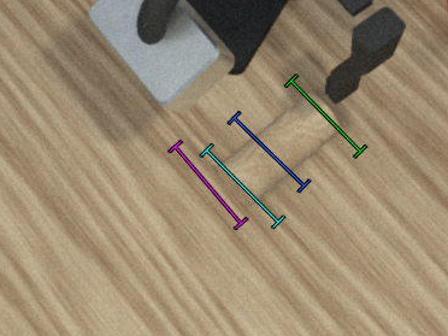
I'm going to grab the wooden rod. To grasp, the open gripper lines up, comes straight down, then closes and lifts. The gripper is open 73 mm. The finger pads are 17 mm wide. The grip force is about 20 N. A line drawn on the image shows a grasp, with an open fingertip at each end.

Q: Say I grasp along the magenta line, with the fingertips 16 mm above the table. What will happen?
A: The fingers miss it, and close on air.
